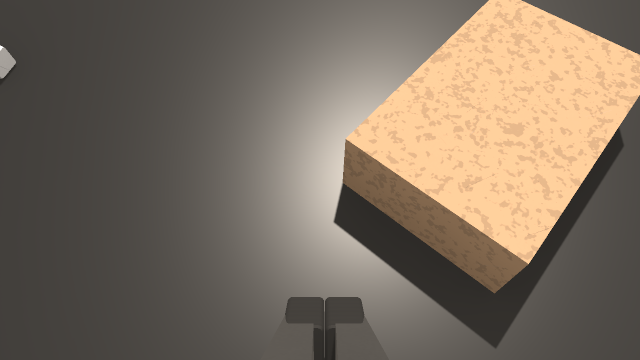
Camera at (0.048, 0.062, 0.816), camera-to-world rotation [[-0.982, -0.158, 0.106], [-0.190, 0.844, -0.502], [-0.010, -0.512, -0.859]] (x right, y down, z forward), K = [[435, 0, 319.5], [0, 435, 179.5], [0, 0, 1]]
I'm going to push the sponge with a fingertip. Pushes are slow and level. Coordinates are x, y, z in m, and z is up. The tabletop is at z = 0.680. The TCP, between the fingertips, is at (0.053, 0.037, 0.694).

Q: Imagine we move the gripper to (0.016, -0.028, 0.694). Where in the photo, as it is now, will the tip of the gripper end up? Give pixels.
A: (468, 156)

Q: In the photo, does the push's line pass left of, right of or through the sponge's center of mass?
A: Through it

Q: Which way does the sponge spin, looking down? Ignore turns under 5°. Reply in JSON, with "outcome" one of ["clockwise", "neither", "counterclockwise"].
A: {"outcome": "neither"}
